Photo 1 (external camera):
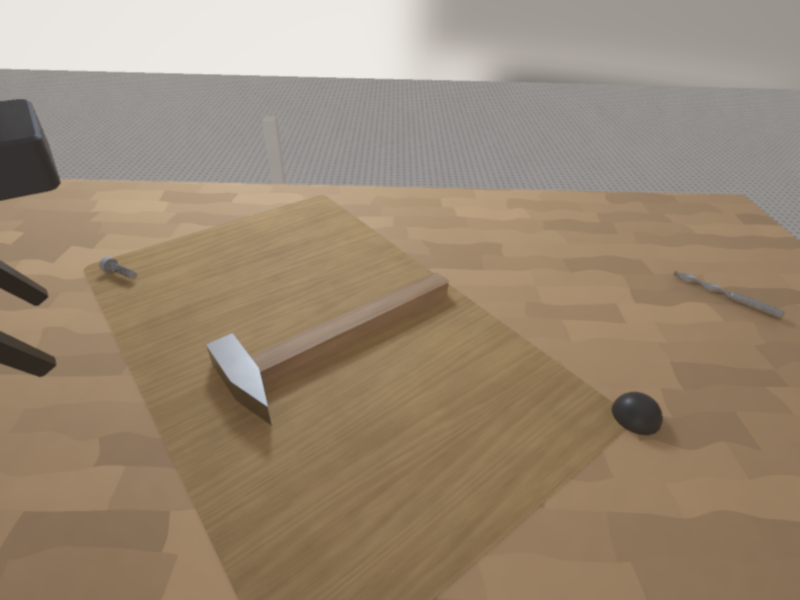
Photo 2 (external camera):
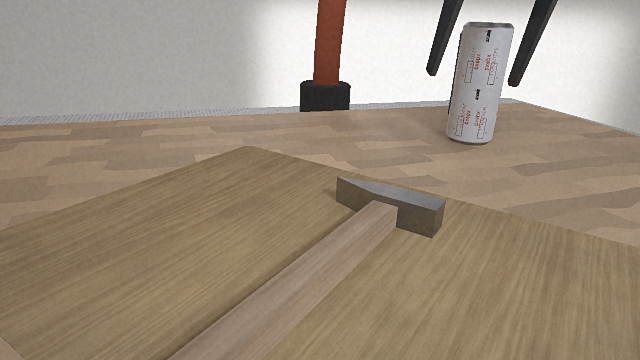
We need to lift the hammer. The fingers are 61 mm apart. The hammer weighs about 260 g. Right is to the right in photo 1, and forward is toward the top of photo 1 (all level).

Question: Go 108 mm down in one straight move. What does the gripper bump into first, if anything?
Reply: The table
